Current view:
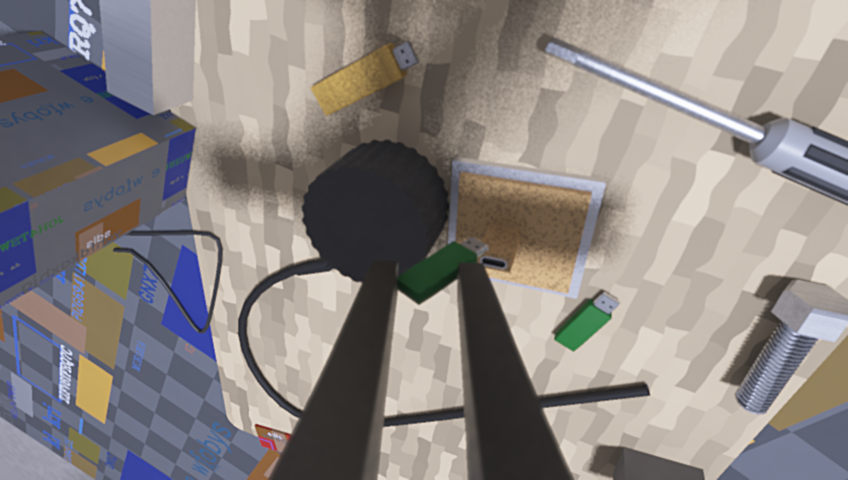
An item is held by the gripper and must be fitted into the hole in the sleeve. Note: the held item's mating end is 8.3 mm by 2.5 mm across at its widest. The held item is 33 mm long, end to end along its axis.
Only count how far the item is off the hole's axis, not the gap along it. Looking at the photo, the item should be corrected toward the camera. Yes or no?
No

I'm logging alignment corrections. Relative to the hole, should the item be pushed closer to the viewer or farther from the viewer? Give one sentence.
It should be pushed farther from the viewer.

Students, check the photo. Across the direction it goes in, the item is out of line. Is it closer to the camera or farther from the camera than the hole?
Closer

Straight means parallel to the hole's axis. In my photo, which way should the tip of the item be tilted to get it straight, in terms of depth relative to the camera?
Away from the camera

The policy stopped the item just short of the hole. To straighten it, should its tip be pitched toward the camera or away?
Its tip should be pitched away from the camera.

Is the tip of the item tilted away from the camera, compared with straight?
No

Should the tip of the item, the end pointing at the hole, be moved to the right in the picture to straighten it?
No

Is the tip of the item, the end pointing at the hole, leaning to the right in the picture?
Yes

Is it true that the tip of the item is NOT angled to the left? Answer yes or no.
yes

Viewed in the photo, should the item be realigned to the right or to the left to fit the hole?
Right
